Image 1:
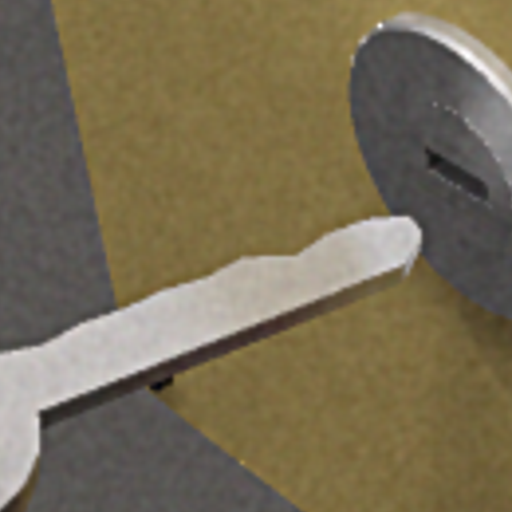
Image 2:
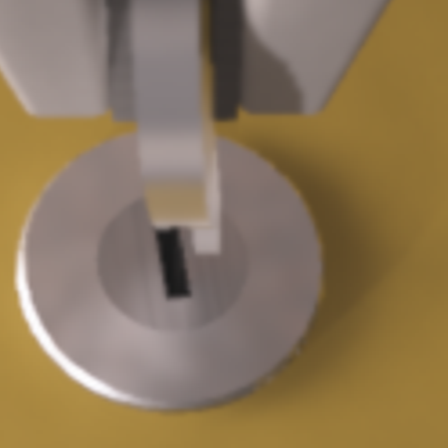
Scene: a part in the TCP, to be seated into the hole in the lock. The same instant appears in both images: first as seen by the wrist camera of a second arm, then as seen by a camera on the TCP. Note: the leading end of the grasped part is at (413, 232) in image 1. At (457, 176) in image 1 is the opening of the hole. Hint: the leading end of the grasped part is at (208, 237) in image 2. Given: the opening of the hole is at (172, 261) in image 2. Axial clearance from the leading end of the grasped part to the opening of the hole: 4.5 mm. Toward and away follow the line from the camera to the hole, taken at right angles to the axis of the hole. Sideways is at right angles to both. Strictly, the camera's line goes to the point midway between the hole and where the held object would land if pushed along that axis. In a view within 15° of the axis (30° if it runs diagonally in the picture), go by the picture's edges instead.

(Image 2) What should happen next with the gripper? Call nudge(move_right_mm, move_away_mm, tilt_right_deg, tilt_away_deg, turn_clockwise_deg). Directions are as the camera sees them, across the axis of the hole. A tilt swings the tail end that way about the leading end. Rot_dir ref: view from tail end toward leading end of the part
nudge(-2.6, -0.5, 5, 10, -9)
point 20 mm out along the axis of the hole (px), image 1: (248, 315)
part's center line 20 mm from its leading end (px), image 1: (174, 327)
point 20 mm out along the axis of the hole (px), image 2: (185, 144)
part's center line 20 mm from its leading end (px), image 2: (197, 155)
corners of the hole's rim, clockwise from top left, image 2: (153, 226), (179, 223), (191, 297), (166, 300)
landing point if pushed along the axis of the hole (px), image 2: (205, 260)
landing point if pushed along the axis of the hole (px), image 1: (458, 202)
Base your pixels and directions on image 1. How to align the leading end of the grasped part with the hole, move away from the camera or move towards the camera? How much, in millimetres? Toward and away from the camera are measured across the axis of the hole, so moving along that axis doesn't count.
2.1 mm towards
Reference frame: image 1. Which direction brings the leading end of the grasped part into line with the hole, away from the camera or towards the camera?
towards
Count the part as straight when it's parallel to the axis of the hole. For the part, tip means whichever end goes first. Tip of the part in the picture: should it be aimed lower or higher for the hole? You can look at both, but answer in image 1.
higher
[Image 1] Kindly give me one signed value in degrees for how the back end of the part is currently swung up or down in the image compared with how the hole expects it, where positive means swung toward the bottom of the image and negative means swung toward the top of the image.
-11°
